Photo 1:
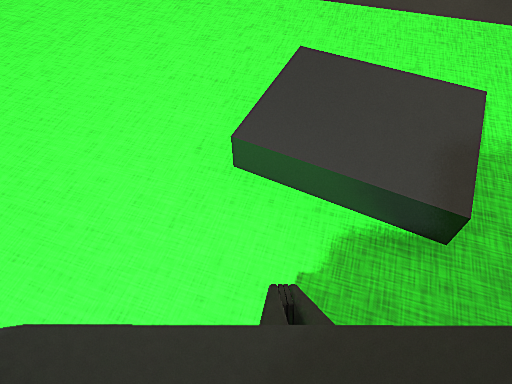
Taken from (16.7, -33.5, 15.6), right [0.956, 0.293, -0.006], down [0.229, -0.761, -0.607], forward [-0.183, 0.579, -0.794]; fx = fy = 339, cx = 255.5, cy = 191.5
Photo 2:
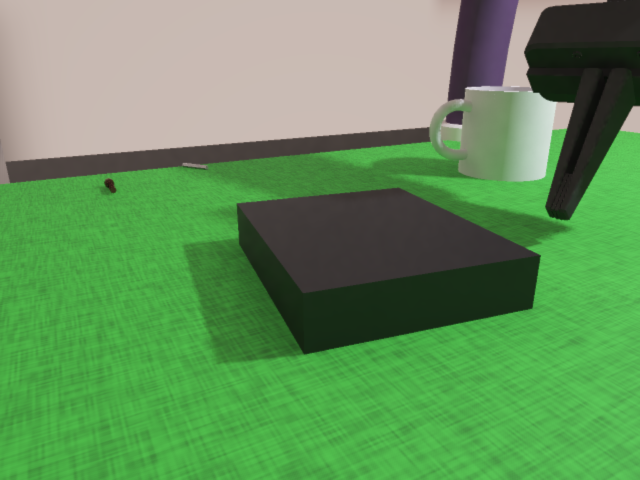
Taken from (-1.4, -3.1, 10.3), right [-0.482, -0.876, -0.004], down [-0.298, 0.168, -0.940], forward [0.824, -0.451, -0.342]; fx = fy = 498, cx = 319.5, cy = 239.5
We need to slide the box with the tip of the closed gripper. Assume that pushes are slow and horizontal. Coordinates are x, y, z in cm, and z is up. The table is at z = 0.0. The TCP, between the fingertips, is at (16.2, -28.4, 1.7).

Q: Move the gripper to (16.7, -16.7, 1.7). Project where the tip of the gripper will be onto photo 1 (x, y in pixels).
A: (337, 121)

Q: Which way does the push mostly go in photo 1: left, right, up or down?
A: up

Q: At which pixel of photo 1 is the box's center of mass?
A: (361, 128)

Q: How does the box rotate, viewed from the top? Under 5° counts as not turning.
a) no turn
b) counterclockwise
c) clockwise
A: c

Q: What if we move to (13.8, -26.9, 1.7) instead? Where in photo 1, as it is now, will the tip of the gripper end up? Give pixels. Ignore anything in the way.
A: (239, 252)

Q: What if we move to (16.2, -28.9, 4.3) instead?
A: (283, 287)

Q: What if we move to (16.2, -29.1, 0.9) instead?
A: (277, 324)
